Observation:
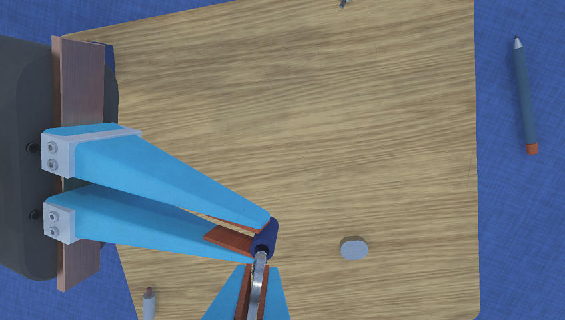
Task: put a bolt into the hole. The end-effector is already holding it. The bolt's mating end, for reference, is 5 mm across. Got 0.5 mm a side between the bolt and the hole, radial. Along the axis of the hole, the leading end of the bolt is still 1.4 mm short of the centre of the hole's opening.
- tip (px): [261, 255]
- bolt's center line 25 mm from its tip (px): [253, 299]
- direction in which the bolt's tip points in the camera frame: [0.02, -0.26, 0.96]
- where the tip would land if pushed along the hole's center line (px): [261, 253]
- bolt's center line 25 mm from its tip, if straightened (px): [249, 299]
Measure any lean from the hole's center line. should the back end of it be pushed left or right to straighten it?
left
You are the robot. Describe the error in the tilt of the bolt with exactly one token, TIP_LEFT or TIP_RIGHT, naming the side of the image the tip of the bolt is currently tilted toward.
TIP_LEFT
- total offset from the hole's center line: 0.0014 m
